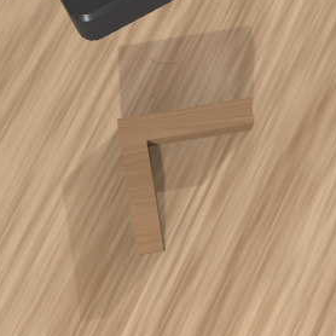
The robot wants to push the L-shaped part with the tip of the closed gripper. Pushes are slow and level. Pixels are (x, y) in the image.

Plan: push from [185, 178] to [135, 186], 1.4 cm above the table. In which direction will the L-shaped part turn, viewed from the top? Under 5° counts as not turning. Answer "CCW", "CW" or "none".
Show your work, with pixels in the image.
In the image, it goes mostly left.
The center of mass is at [167, 157].
The push's line passes below the center of mass.
Pushing left, below the center of mass, turns it clockwise.
Answer: CW
